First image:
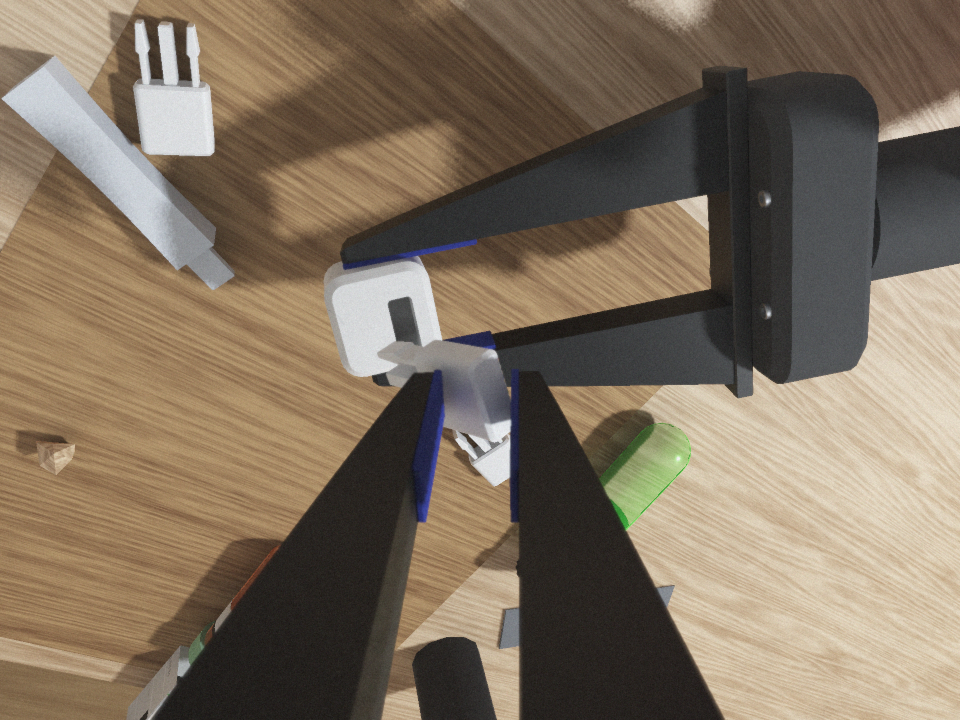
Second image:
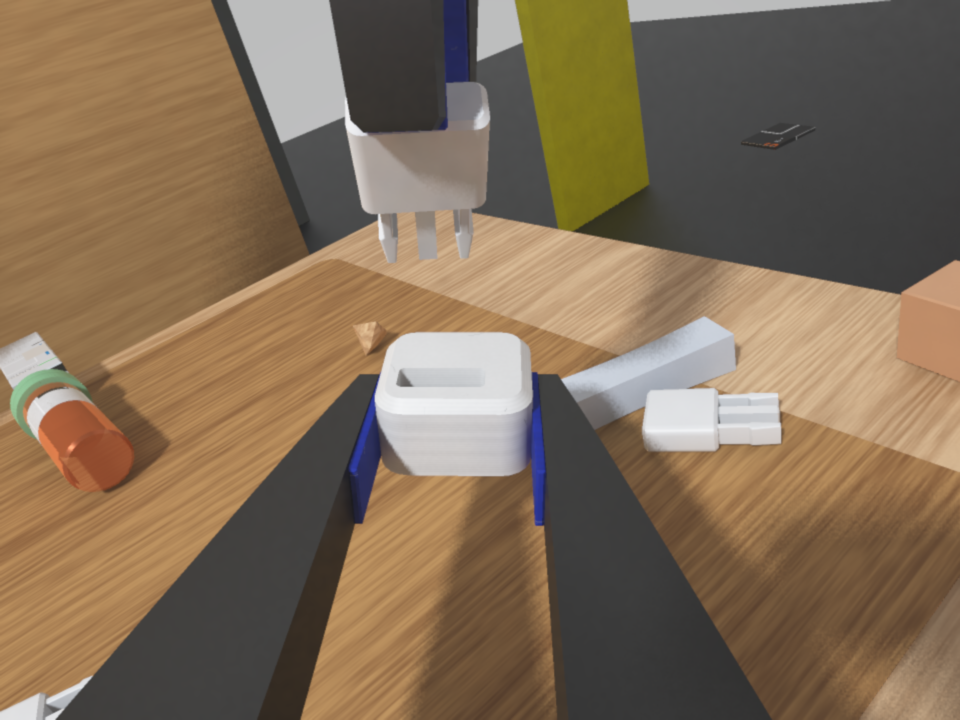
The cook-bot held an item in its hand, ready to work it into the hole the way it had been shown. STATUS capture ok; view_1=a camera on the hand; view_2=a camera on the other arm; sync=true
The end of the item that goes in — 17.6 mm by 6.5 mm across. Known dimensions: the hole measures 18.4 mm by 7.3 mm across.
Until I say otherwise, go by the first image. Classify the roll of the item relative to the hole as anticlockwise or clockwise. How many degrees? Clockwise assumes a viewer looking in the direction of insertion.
anticlockwise, 7 degrees
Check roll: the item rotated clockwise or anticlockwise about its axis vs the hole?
anticlockwise
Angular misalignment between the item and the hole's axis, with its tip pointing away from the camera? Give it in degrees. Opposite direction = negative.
2
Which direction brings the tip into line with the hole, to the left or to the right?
right
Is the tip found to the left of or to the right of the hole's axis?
left
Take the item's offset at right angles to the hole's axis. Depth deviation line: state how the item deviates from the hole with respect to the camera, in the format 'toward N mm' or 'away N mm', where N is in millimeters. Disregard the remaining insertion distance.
away 1.7 mm
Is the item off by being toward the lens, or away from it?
Away from the lens, 1.7 mm.
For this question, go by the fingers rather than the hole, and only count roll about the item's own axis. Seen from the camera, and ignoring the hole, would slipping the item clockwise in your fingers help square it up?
Yes
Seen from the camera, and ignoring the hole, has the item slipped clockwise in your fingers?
No
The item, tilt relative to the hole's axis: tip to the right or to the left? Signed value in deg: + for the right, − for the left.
-33
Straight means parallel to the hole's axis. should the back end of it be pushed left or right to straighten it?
left
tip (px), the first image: (395, 372)
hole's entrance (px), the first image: (405, 327)
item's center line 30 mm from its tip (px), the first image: (472, 391)
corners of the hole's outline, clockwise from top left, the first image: (386, 301), (411, 295), (423, 352), (400, 357)
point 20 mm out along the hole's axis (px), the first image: (413, 351)
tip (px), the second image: (427, 246)
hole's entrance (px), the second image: (441, 377)
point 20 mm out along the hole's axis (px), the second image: (436, 291)
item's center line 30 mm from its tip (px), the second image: (419, 140)
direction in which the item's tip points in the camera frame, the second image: [-0.02, 0.42, 0.91]
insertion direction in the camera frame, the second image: [0.02, 0.85, 0.53]
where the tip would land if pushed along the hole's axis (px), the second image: (434, 362)
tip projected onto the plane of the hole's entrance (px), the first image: (387, 337)
